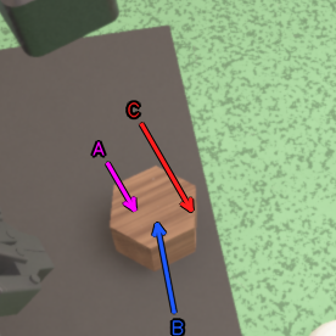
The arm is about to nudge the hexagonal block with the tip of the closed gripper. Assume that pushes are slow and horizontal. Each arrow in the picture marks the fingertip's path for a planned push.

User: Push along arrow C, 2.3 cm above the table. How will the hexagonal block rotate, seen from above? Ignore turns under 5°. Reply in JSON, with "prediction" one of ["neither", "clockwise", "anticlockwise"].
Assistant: {"prediction": "clockwise"}

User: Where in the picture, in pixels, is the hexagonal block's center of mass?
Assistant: (155, 218)

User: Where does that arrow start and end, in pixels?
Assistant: From (141, 124) to (191, 210)
